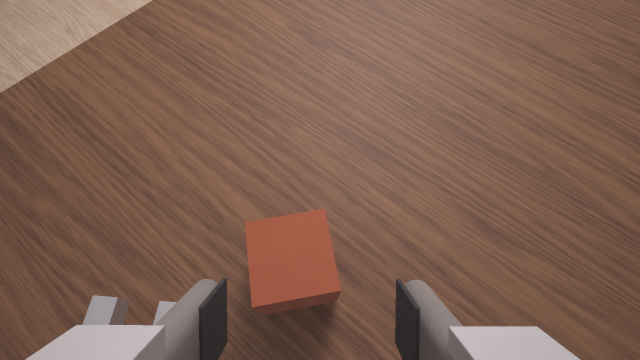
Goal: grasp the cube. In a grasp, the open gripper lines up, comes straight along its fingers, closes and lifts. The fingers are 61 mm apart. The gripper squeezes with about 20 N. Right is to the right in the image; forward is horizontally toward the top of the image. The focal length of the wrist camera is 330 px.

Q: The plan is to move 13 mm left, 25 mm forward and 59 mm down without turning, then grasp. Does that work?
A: Yes

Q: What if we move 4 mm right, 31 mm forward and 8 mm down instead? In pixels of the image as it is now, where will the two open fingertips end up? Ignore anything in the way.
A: [250, 233] and [393, 233]

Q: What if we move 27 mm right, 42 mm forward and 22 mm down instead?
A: [305, 219] and [432, 220]
